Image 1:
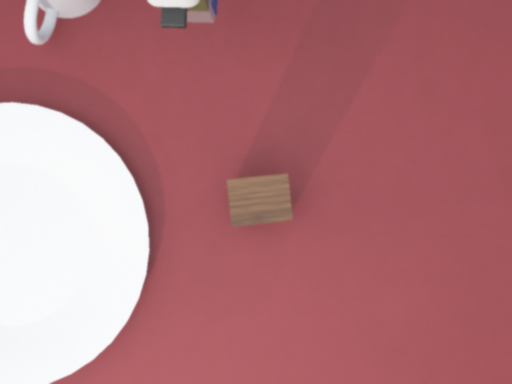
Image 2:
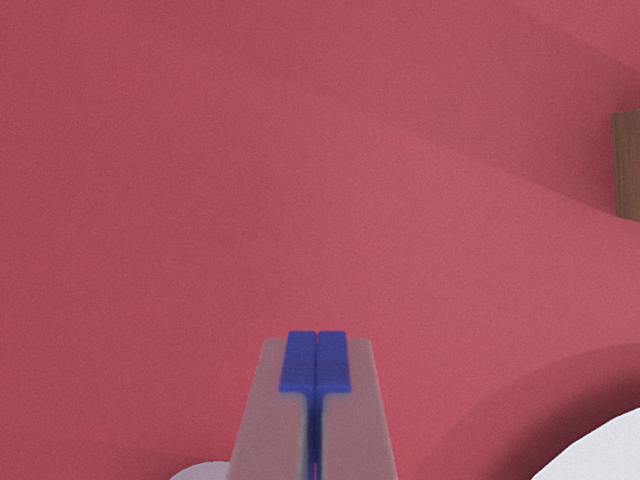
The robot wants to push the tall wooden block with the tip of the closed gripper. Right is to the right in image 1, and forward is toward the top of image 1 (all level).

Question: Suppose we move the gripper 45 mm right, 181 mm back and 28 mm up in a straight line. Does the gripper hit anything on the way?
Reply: No.
